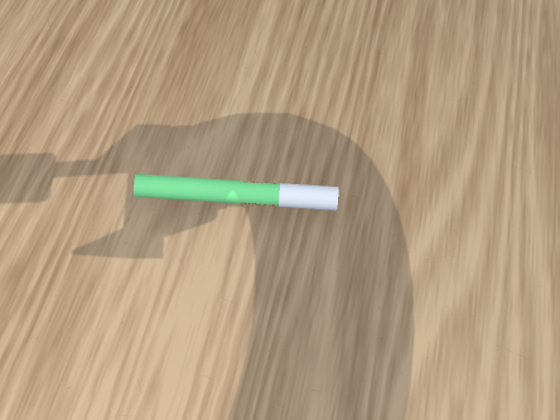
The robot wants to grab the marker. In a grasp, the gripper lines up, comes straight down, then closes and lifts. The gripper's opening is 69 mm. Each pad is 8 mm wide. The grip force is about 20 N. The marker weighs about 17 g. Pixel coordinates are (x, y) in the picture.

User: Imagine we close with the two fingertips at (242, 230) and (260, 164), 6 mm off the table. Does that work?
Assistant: Yes
